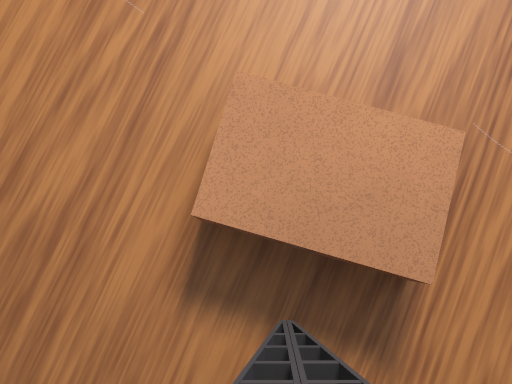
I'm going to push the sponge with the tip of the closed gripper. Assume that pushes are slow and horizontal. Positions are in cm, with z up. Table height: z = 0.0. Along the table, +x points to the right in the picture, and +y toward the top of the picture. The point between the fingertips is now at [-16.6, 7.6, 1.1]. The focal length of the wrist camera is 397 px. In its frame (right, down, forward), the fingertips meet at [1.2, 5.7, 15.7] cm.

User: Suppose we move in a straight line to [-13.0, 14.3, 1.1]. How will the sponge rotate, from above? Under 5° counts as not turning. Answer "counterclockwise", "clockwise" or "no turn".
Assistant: counterclockwise
